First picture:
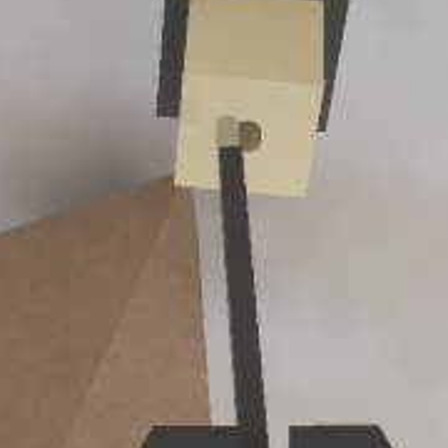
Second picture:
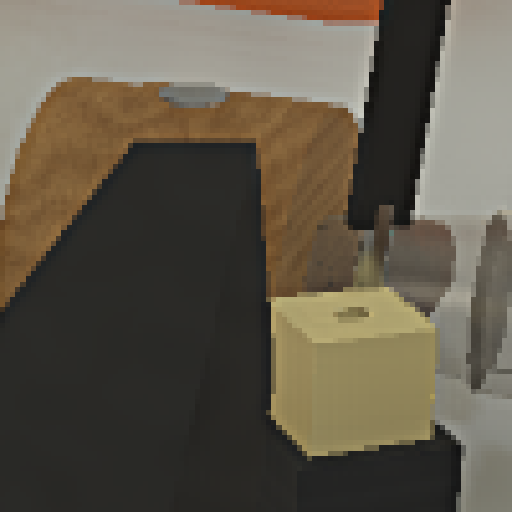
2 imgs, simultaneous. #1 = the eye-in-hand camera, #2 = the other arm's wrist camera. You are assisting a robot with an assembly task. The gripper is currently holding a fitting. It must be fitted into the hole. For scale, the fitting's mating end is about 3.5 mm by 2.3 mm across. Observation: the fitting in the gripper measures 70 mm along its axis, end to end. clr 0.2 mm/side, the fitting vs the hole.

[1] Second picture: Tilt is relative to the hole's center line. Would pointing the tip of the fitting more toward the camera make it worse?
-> No
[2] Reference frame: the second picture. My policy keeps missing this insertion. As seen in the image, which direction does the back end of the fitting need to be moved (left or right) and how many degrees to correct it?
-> Left, 6 degrees
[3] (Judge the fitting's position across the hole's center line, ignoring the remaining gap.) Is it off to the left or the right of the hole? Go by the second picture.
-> right
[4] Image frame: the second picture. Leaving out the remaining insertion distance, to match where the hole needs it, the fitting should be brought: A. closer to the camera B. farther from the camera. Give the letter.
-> A
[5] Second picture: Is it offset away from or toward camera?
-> Away
